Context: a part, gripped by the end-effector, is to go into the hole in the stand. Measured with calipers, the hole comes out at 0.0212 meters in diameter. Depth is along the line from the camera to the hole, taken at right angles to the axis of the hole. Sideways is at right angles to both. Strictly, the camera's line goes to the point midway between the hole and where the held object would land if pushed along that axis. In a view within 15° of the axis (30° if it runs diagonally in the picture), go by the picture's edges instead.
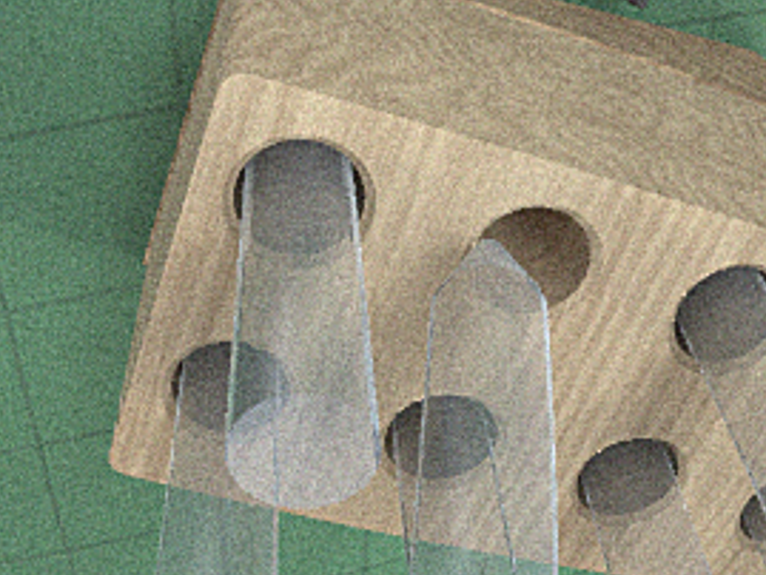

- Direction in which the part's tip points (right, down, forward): [0.19, -0.55, 0.81]
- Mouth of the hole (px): [532, 267]

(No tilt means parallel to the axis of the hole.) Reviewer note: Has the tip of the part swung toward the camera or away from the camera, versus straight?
The tip has swung 1.6° toward the camera.

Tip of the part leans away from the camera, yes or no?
No

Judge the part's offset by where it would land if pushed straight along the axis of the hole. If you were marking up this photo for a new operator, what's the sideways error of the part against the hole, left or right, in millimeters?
Left, 6 mm

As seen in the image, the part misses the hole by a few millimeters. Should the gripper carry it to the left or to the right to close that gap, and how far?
To the right, 6 mm
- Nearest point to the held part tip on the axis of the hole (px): [532, 268]
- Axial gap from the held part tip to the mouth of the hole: 1 mm

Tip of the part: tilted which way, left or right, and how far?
9.4° to the right

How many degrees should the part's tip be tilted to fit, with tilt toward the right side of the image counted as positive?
-9.4°
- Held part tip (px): [488, 249]
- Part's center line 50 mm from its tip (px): [486, 479]
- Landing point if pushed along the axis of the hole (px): [488, 248]
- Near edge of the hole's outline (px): [516, 215]

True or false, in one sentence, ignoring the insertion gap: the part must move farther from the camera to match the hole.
True, it must move farther from the camera.
